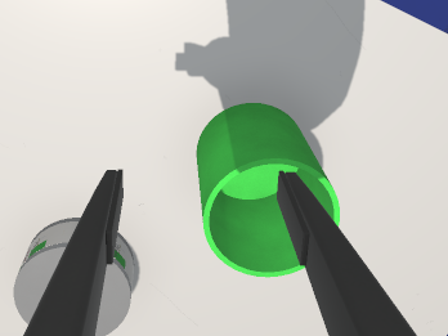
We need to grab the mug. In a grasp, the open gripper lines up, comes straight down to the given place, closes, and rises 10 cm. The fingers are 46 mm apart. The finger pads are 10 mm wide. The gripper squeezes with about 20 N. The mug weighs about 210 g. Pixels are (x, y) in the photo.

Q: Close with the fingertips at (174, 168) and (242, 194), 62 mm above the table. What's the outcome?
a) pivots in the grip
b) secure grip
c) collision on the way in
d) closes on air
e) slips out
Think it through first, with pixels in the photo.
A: Way in: clear.
The fingers overlap it by 21 mm from their tips.
Width at the pads: 3 mm
Once gripped, the pads press on it head-on.
Weight: about 210 g
Center of mass: (263, 183), 44 mm horizontally from the middle of where it's gripped
The pads can hold that.
Answer: b
